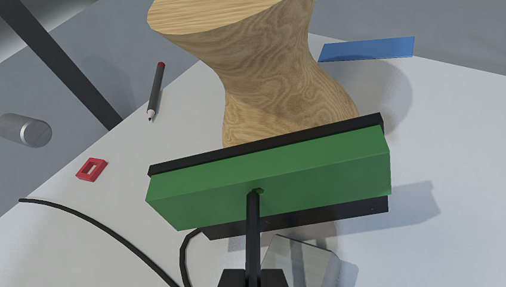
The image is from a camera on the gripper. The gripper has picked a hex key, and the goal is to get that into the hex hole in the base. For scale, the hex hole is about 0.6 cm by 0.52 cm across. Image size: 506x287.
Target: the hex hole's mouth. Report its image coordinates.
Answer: x=257, y=191
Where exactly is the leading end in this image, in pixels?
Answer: x=252, y=194
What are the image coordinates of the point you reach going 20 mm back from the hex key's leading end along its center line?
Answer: x=252, y=237
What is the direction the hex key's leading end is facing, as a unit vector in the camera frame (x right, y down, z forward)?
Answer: [0.00, -0.73, 0.68]
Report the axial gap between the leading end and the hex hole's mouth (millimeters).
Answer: 0.2
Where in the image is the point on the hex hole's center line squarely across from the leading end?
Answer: x=257, y=192
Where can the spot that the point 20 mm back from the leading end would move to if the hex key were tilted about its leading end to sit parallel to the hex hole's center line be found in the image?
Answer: x=252, y=237
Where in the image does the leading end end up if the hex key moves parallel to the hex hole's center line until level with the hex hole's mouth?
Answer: x=252, y=194
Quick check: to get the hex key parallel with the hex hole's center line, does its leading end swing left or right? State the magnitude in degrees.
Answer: 0°
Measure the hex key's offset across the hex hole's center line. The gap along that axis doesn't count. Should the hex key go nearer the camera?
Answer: Yes
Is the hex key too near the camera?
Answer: No
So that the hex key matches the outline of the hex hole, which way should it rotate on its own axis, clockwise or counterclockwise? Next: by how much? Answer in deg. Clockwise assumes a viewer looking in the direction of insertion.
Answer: Can't tell exactly from this view: probably between 8° clockwise and 24° counterclockwise. A closer look or another angle would help.
